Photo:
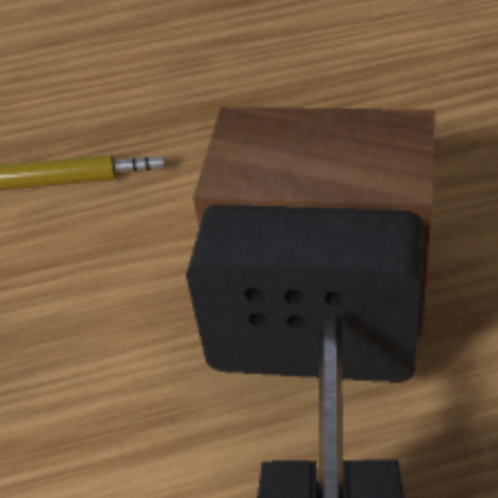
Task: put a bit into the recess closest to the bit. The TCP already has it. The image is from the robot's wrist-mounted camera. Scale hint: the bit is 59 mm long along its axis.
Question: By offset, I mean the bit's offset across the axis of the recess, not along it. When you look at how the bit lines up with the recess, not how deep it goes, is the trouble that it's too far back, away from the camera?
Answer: Yes
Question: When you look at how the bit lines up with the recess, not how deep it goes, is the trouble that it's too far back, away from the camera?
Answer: Yes
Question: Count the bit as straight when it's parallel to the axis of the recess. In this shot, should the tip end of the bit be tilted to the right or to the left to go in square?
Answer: It should be tilted to the right.
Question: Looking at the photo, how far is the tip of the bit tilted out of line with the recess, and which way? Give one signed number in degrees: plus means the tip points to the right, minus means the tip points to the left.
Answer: -6°
